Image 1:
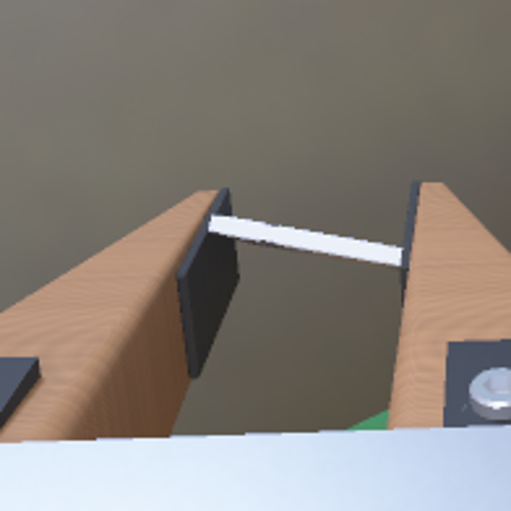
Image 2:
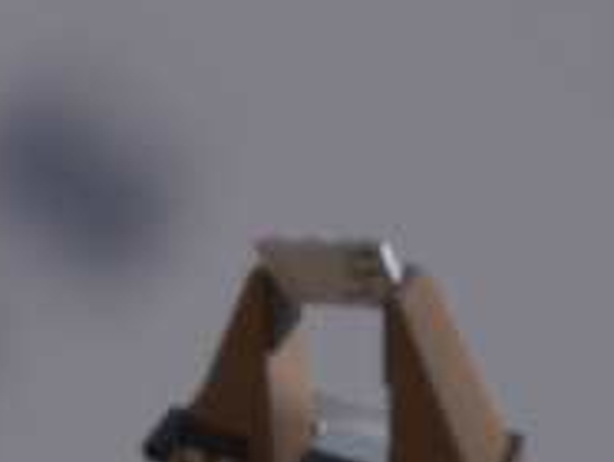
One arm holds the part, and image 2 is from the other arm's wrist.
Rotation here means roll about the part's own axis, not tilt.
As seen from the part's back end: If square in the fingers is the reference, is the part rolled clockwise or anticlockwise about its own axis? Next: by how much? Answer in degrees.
12° clockwise

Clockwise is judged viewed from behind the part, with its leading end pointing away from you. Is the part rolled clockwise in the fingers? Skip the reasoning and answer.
yes
